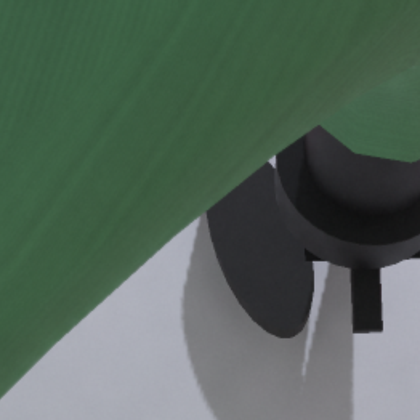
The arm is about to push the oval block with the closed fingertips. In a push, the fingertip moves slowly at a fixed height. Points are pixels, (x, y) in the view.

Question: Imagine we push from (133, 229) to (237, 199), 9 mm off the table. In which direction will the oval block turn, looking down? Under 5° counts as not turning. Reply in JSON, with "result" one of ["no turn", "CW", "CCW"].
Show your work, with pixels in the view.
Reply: In the view, it goes mostly right.
The center of mass is at (258, 238).
The push's line passes above the center of mass.
Pushing right, above the center of mass, turns it clockwise.
Answer: {"result": "CW"}
